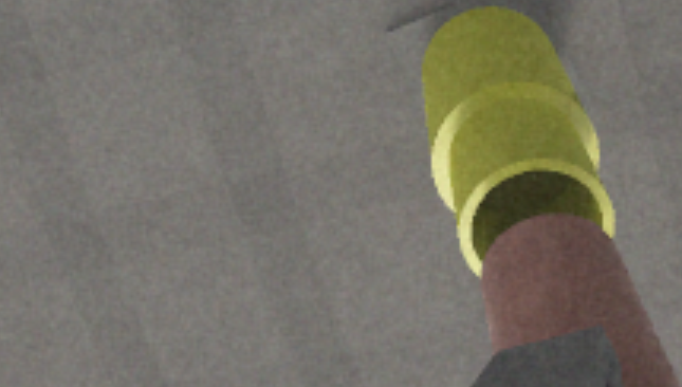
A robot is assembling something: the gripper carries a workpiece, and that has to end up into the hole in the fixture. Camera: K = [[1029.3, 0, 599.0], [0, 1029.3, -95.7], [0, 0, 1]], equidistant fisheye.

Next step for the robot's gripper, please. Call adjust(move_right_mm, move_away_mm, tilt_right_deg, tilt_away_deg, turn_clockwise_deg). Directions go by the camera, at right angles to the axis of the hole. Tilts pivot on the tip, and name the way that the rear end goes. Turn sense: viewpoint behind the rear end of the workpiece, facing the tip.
adjust(0.0, 0.0, 0, 0, 0)
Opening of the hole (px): (537, 229)
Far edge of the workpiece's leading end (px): (565, 320)
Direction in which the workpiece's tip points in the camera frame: [-0.20, -0.17, 0.96]
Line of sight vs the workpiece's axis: 32°
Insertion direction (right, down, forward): [-0.20, -0.18, 0.96]
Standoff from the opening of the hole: 9 mm
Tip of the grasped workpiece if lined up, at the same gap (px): (550, 271)
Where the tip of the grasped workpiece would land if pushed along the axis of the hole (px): (537, 230)
